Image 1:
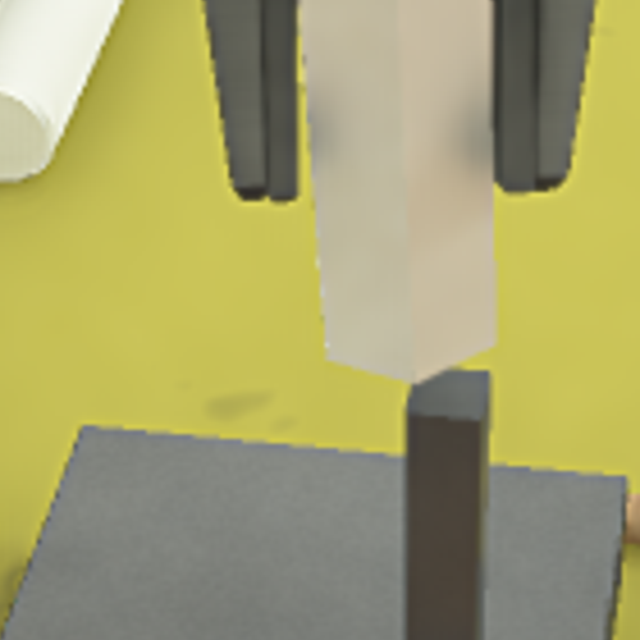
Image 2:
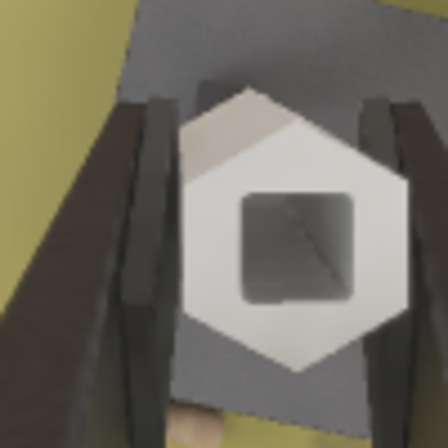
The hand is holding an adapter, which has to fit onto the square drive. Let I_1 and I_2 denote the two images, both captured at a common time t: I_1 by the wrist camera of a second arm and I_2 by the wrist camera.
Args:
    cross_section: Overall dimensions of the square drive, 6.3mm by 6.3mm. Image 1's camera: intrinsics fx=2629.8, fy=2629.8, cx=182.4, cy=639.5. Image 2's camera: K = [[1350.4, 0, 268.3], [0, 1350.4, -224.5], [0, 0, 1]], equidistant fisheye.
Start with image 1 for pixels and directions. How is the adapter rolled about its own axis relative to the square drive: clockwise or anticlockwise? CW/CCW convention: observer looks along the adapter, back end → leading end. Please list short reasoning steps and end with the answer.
Across its leading end, its midline runs from (324, 331) to (491, 316)
Matched to the square drive, that would run from (325, 318) to (491, 328)
So it's rolled about 13° anticlockwise
So: Anticlockwise
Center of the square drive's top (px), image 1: (448, 392)
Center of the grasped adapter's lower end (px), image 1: (407, 323)
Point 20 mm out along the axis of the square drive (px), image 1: (451, 185)
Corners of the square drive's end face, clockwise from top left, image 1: (415, 364), (492, 371), (482, 420), (403, 412)
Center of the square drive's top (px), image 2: (215, 149)
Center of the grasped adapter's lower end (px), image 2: (249, 169)
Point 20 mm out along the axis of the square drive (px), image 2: (213, 181)
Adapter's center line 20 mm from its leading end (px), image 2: (264, 194)
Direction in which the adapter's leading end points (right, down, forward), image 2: [-0.07, 0.19, 0.98]
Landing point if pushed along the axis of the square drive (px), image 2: (248, 159)
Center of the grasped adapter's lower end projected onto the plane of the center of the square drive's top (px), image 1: (407, 386)

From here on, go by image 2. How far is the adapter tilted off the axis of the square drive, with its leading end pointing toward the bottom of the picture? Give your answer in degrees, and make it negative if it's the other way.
3
